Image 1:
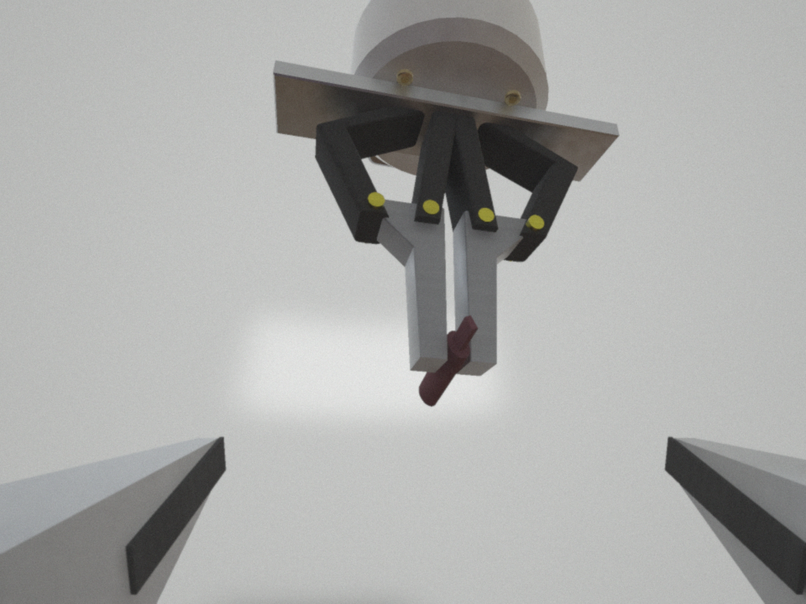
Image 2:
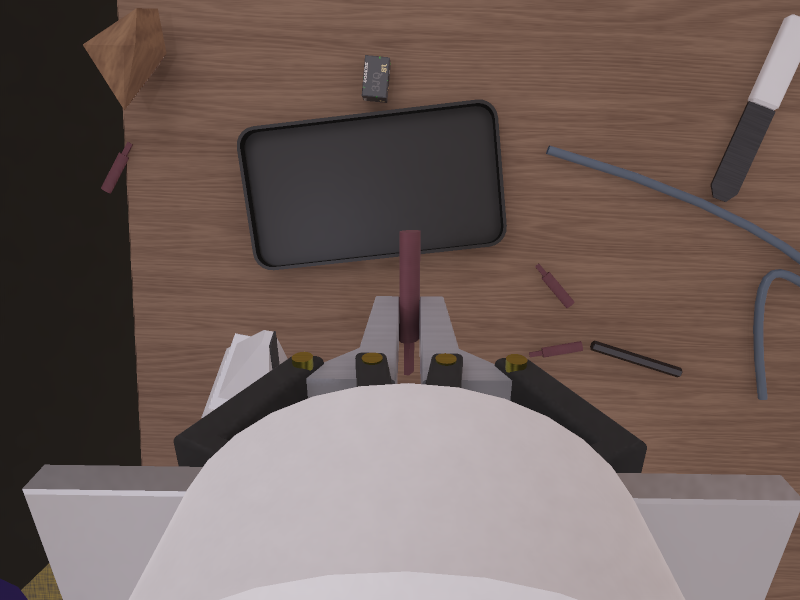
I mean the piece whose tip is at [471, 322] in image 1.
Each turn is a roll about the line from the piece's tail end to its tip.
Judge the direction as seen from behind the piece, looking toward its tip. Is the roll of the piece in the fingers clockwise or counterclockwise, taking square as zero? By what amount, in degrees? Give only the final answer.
Clockwise, 23°
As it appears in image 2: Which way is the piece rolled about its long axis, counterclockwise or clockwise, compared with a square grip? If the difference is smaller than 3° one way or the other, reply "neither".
Clockwise
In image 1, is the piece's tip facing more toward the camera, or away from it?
Toward
